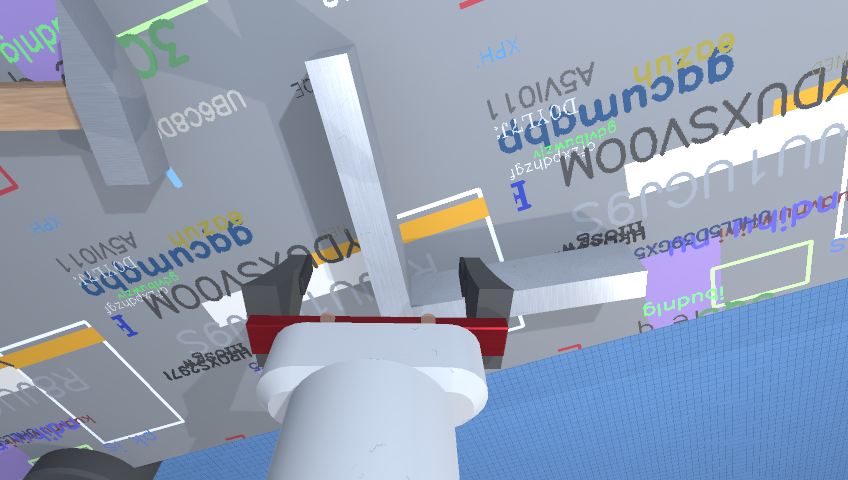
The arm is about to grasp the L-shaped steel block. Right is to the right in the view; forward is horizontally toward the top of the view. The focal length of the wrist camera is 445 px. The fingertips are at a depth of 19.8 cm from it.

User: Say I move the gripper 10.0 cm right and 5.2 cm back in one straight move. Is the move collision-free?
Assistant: Yes

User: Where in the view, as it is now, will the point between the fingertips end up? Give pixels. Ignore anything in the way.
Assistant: [587, 347]

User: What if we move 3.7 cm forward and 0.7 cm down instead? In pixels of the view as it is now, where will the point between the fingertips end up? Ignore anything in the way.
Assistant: [383, 180]

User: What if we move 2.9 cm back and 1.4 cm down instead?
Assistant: [390, 296]
